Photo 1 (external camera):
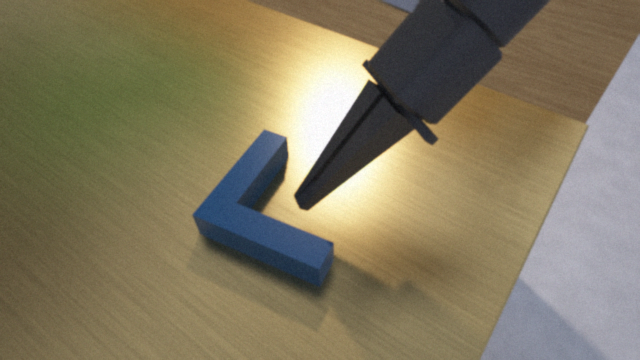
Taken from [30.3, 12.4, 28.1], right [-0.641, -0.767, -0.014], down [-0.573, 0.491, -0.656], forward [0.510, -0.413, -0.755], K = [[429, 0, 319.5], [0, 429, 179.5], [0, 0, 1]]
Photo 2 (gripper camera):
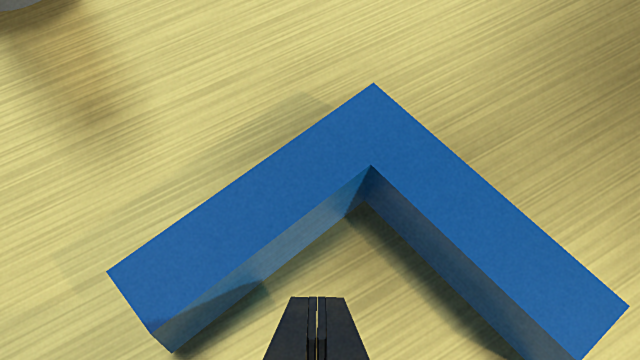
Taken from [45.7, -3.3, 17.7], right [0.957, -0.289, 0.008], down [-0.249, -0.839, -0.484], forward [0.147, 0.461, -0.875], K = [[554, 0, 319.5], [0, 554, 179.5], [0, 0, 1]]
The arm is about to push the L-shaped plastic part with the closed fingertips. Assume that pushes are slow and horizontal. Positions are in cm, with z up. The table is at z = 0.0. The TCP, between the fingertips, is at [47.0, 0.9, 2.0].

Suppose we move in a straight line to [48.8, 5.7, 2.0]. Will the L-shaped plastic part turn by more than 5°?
Yes.

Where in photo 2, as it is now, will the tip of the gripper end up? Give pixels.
[325, 156]

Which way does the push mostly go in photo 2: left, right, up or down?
up

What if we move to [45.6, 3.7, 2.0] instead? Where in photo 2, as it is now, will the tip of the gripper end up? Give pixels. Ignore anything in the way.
[246, 235]

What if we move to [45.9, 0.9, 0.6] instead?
[280, 331]
